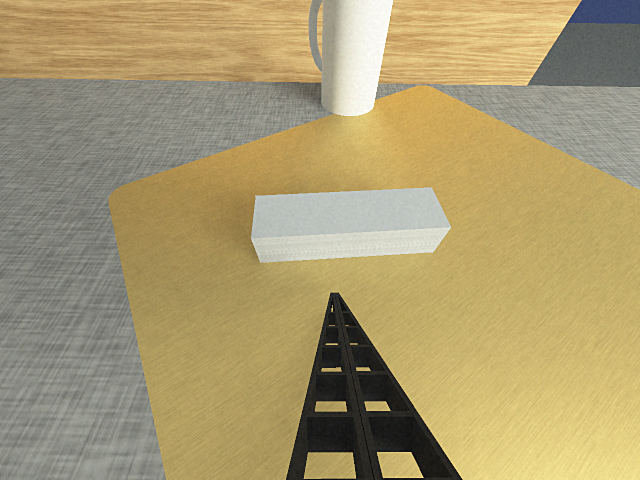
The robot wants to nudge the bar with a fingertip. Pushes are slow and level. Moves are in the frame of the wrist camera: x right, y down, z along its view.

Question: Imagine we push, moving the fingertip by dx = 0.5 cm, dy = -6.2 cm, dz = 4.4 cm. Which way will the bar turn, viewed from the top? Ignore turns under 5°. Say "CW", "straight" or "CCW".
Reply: CW

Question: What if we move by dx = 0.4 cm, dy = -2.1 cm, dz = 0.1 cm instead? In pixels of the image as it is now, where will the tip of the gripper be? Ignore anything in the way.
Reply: (340, 260)

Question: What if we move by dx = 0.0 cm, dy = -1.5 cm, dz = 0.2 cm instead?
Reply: (334, 271)
